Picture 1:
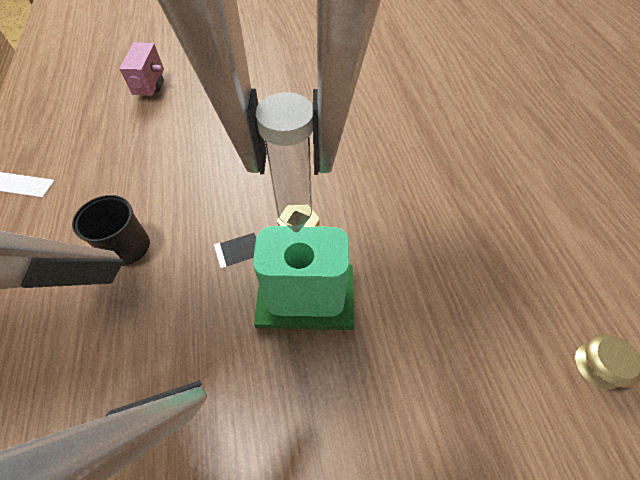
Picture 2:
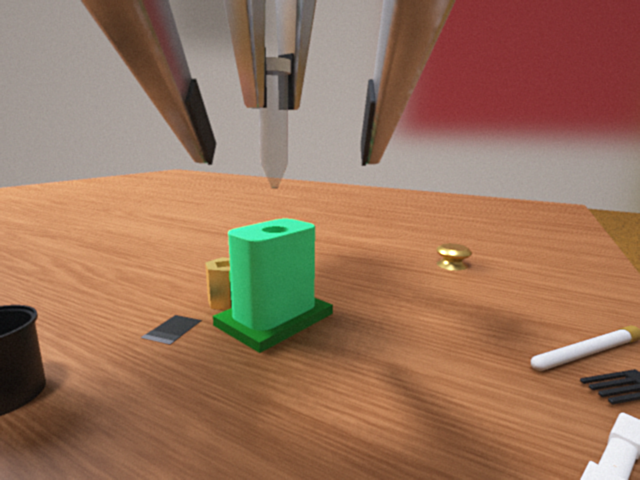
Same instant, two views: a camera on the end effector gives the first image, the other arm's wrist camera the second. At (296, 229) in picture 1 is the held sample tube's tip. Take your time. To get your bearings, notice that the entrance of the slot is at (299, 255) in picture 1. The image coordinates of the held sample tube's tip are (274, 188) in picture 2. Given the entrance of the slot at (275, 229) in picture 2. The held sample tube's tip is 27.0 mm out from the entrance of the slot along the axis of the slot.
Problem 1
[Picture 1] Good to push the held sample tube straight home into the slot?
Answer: Yes. It's lined up and straight, so guide it straight in.
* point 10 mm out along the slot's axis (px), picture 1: (298, 246)
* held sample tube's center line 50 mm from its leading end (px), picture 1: (289, 159)
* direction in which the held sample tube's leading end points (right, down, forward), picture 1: [0.00, 0.52, 0.85]
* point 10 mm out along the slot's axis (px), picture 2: (275, 214)
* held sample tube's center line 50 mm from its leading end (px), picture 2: (273, 103)
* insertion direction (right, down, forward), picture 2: [-0.02, 0.96, 0.28]
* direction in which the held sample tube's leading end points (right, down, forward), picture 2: [-0.02, 0.96, 0.28]
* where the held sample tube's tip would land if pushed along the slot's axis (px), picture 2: (275, 229)
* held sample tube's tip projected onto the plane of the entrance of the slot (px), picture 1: (299, 255)
